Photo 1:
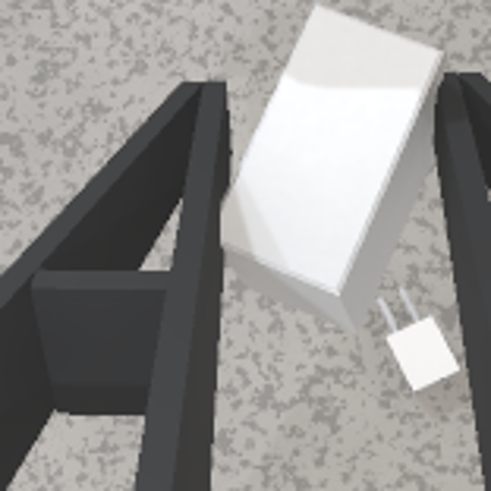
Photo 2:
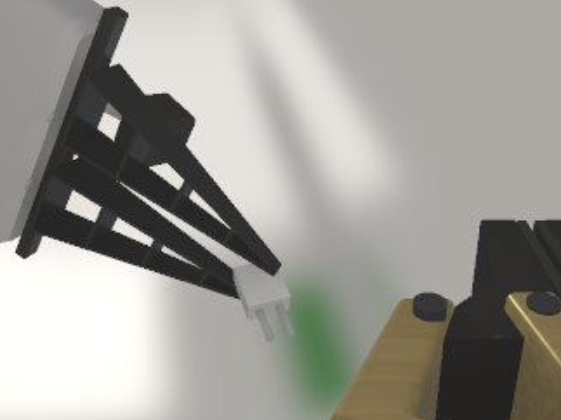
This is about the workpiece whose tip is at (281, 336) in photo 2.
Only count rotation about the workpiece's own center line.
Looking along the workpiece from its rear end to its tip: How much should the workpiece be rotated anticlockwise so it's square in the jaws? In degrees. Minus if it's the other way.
26

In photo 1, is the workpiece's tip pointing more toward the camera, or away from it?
away
